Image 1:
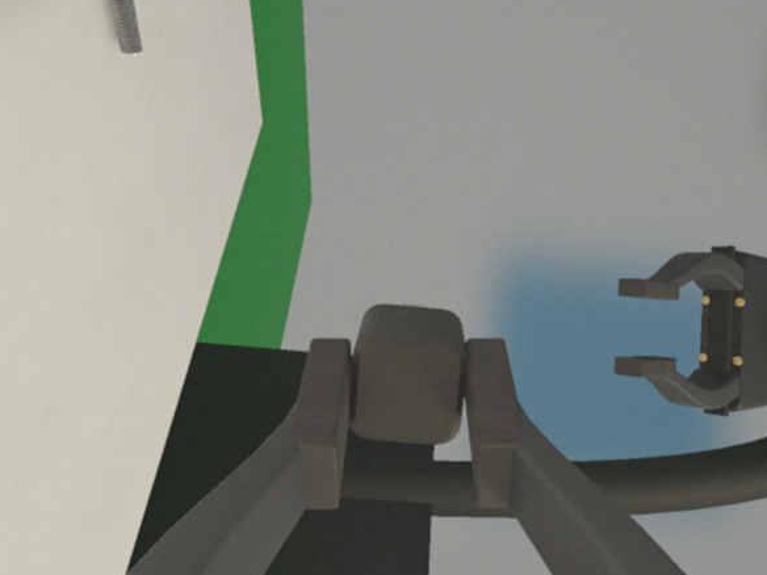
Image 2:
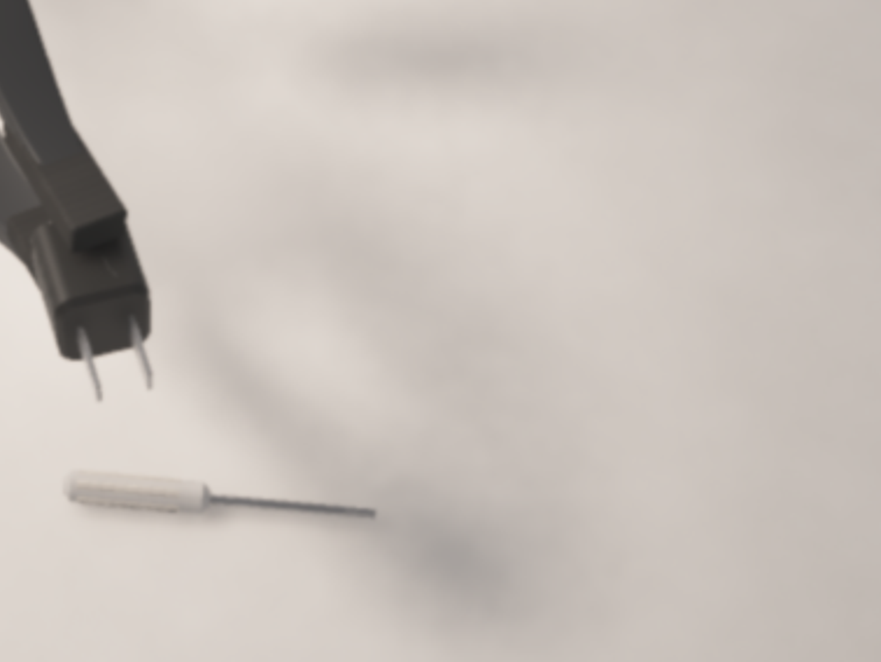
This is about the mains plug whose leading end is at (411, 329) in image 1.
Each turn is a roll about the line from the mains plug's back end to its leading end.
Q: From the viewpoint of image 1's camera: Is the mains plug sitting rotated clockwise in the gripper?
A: yes

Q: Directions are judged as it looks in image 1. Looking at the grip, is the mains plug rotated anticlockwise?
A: no

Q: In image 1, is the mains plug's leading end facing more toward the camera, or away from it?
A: away
